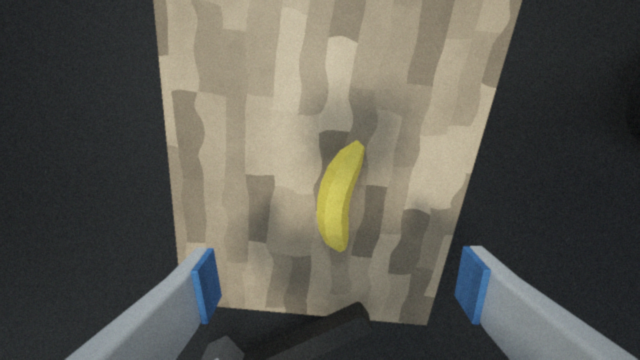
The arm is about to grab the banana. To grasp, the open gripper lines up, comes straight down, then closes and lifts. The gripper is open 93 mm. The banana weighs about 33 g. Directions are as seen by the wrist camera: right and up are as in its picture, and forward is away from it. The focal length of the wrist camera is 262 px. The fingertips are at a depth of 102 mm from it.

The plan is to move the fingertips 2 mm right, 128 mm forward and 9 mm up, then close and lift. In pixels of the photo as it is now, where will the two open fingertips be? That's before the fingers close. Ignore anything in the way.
(277, 211) and (383, 210)

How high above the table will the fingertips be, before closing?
3 mm

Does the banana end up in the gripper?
Yes

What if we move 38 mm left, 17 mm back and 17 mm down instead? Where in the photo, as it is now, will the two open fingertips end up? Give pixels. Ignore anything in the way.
(84, 342) and (368, 343)

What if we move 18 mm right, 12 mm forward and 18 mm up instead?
(269, 221) and (485, 219)

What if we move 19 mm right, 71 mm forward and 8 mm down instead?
(288, 246) and (429, 245)

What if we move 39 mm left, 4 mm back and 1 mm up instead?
(109, 274) and (357, 273)

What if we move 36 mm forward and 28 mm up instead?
(244, 194) and (421, 192)

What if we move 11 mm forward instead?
(228, 263) and (444, 262)
